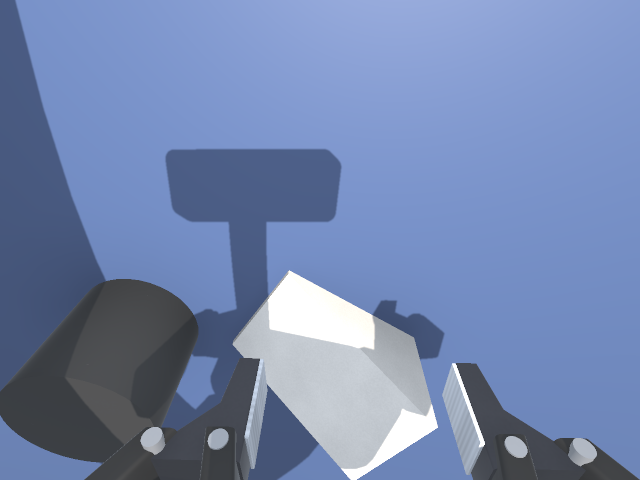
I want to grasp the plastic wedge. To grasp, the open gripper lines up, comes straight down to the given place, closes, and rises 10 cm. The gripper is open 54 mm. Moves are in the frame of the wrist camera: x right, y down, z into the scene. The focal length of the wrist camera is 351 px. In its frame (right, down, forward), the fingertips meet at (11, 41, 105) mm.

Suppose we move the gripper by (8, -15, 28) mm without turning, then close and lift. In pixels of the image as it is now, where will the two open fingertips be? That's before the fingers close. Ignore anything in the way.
(297, 308) and (440, 311)

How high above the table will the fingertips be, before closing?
26 mm

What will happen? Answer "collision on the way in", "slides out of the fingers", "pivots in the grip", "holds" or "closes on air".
closes on air
